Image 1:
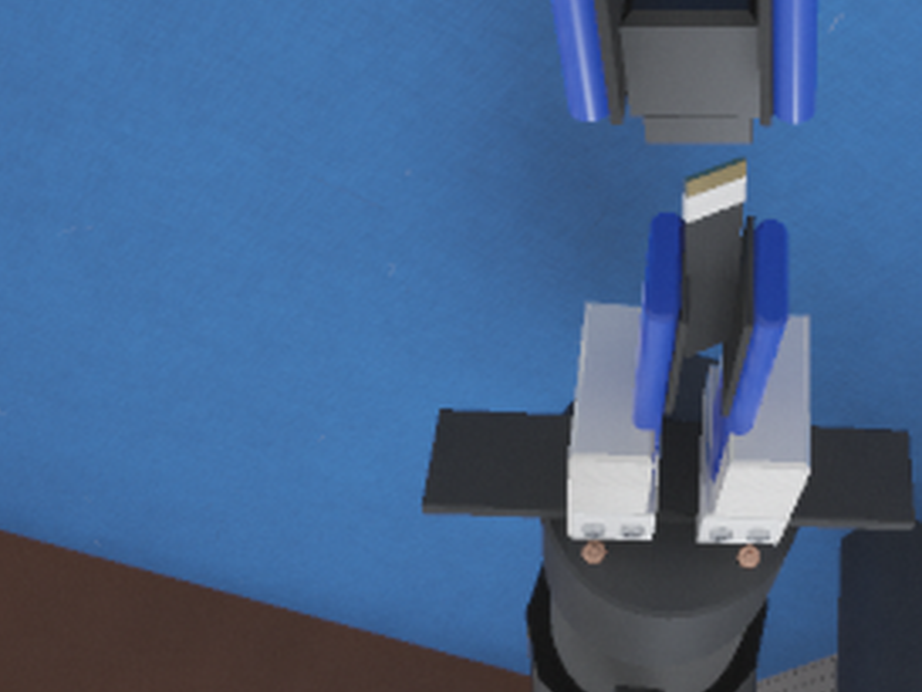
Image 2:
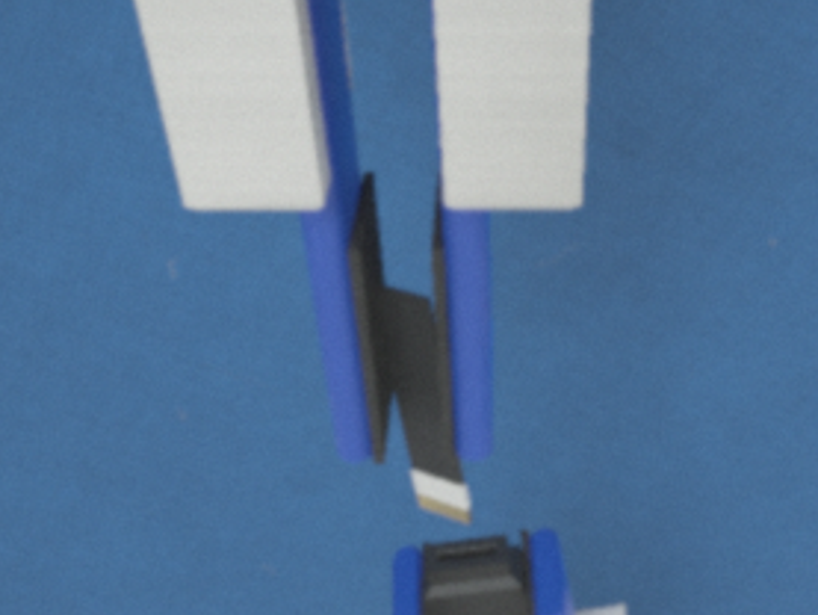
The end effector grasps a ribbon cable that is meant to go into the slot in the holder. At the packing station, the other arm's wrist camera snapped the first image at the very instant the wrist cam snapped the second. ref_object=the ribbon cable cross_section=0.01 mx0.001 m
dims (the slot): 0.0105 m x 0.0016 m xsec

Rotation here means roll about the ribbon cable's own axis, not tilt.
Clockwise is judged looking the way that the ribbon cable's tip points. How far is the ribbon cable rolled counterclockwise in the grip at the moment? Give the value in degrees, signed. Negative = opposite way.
-27
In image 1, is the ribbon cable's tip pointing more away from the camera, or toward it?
toward
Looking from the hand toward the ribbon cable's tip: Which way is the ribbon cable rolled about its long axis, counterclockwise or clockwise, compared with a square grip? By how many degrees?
clockwise, 27 degrees
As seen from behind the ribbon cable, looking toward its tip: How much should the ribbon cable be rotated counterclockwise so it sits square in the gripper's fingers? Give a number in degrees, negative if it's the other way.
27
